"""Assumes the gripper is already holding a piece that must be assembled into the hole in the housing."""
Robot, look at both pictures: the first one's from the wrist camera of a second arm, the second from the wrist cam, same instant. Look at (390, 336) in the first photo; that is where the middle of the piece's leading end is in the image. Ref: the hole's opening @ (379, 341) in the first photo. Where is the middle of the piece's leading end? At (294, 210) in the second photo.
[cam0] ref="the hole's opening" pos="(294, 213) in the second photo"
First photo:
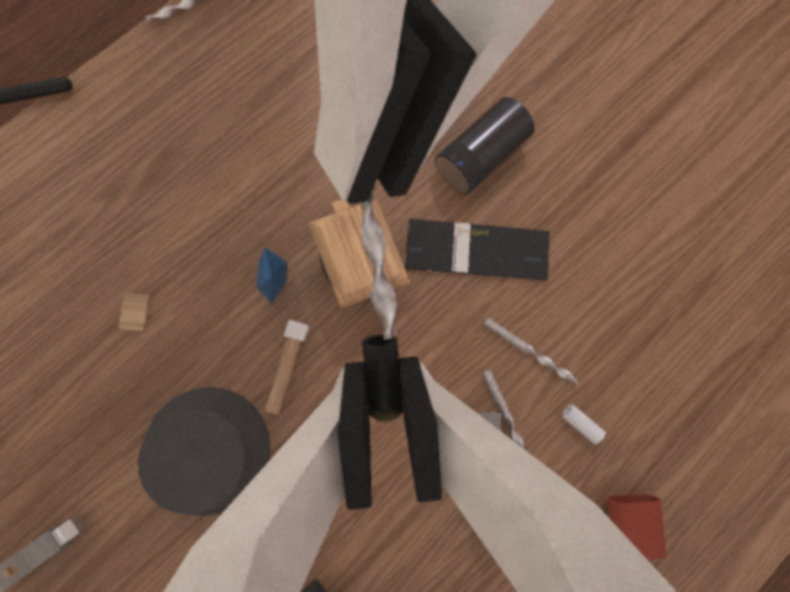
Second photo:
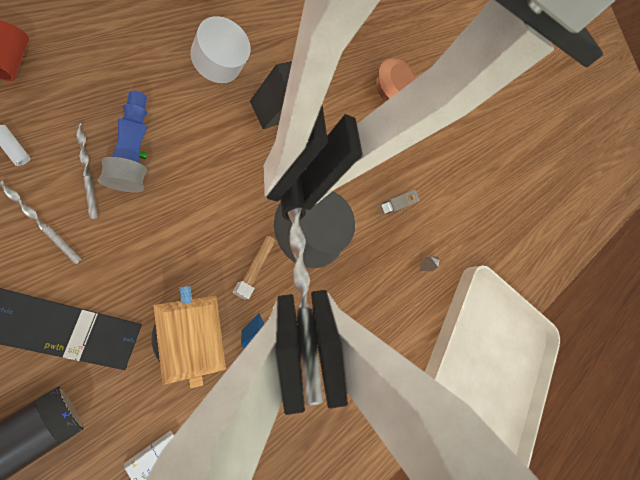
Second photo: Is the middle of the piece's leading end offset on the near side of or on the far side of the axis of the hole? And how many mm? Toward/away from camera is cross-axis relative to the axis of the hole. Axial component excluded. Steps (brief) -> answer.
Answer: The second photo: leading end at (294, 210), hole at (294, 213)
The first photo: leading end at (390, 336), hole at (379, 341)
Let g be the gap along the axis, d the offset away from the second photo's camera, and s the offset to the right in the second photo
s ≈ 0.3 mm
In the second photo it looks -1.2 mm out along the axis: 0.79 g + 0.61 d = -1.2
In the first photo it looks 3.1 mm across the axis (right is positive): -0.54 d - 0.84 s = 3.1
Solving: g = 3.3 mm, d = -6.2 mm
So: 6.2 mm to the near side
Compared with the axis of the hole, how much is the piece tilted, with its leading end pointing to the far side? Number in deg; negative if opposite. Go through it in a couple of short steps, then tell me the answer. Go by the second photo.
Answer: If it were straight, the piece would be seen about 52° from end-on
It's seen about 63° from end-on
Its rear end leans 63 - 52 = 11° to the far side, so its leading end points to the near side
So: -11
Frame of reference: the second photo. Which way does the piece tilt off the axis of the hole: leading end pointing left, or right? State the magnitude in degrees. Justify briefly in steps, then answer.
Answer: Leading end at (294, 210)
50 mm back along its center line: (307, 334)
If it were straight, that would be at (309, 326)
The difference has a component of 3.2 px left
At about 2.87 px/mm, that's 3.2 / 2.87 = 1.1 mm
Its rear end leans asin(1.1 / 50) = 1° that way, so its leading end points right
So: 1° right
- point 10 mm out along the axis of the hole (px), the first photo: (376, 307)
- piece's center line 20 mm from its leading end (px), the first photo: (377, 263)
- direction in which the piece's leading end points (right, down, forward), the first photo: [0.17, 0.98, 0.14]
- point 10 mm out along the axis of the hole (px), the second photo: (296, 232)
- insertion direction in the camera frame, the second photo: [-0.13, -0.82, 0.56]
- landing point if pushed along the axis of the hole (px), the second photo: (293, 204)
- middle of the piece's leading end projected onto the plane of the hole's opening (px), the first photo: (391, 347)
